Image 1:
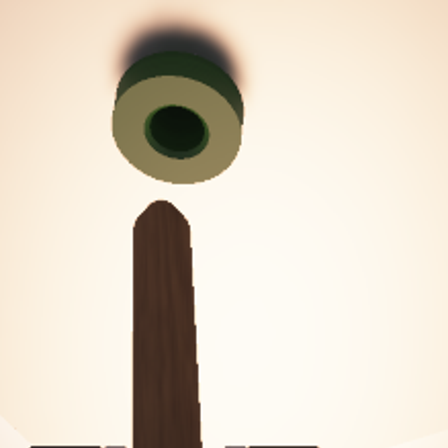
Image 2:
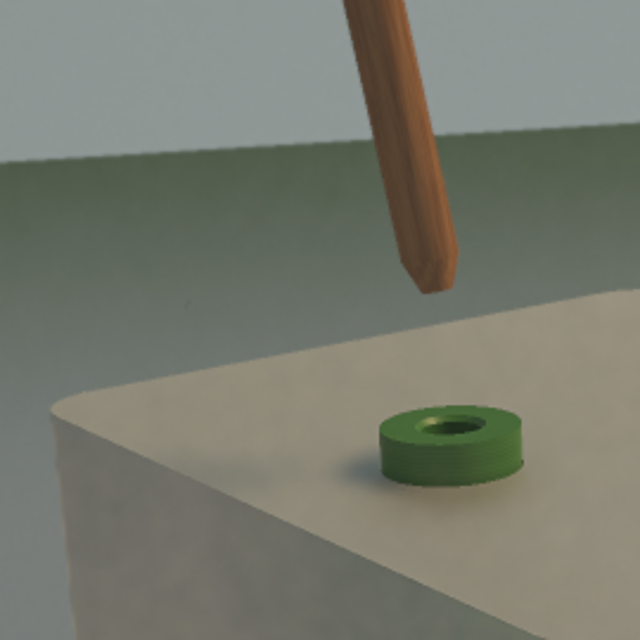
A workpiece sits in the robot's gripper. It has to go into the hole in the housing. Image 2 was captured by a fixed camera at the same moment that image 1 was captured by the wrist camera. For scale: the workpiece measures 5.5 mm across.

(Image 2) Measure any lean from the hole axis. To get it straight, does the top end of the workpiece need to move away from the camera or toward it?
Toward

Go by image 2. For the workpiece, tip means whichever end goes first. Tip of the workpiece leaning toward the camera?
Yes

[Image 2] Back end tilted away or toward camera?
away

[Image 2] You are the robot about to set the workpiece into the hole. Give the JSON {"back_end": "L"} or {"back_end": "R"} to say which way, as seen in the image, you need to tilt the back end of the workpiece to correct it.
{"back_end": "R"}

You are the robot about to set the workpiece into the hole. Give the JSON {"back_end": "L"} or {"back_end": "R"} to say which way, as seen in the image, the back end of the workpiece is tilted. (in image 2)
{"back_end": "L"}

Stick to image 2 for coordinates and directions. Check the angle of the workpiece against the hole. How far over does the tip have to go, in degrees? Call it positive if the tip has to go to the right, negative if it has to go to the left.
-9°
